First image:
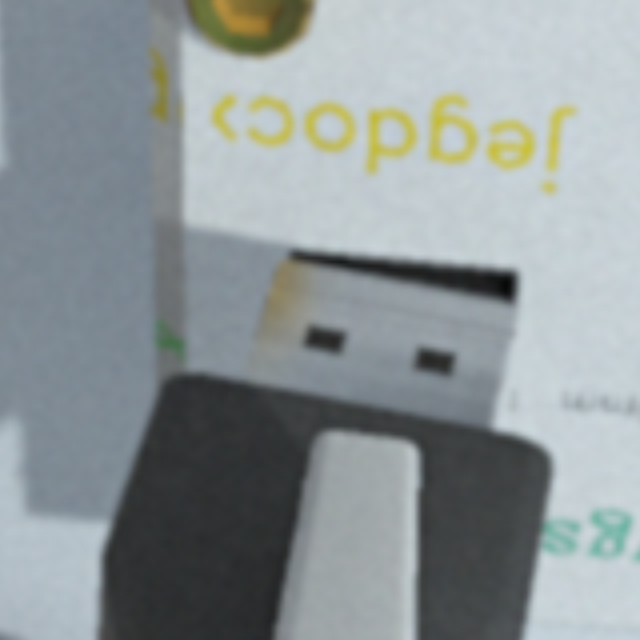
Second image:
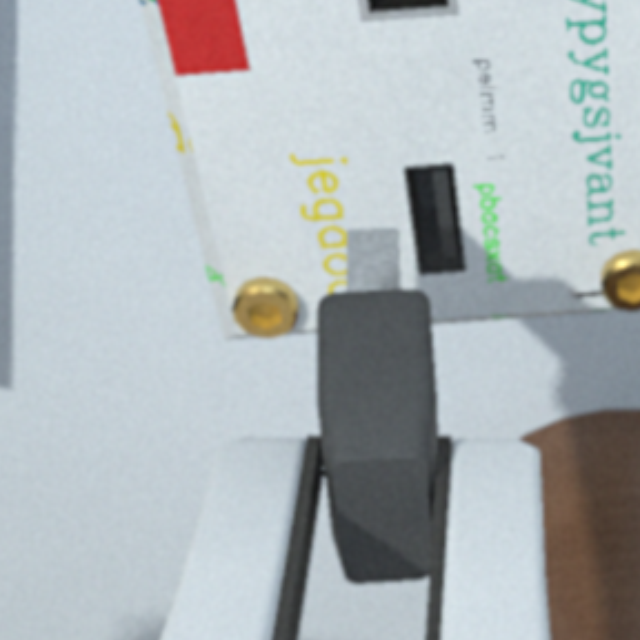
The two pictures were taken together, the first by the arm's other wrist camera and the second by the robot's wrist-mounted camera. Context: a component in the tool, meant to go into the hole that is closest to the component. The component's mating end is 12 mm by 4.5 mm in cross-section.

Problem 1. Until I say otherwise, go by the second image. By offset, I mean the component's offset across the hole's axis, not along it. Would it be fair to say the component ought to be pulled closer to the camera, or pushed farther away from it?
pulled
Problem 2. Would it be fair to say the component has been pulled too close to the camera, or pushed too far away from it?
pushed
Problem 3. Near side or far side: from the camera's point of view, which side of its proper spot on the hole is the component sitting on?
Far side
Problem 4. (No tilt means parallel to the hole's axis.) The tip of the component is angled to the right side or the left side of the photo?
It is angled to the left side.
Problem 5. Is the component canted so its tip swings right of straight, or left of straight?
Left
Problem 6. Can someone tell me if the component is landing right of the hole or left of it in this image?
It's landing left of it.
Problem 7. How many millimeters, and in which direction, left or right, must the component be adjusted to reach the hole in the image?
5.2 mm, right
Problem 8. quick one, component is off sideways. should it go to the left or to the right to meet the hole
to the right
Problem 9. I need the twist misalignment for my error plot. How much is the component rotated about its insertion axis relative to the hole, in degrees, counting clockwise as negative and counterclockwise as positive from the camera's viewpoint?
-4.5°
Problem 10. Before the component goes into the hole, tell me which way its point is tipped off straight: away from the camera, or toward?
Toward
